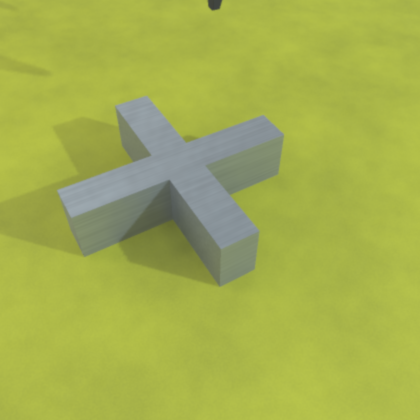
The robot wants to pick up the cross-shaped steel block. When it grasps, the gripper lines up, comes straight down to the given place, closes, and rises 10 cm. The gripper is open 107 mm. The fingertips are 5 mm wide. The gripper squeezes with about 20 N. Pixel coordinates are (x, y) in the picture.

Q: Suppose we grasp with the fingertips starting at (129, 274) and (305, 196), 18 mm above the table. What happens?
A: It swings in the fingers, since they grip too far from its center of mass.
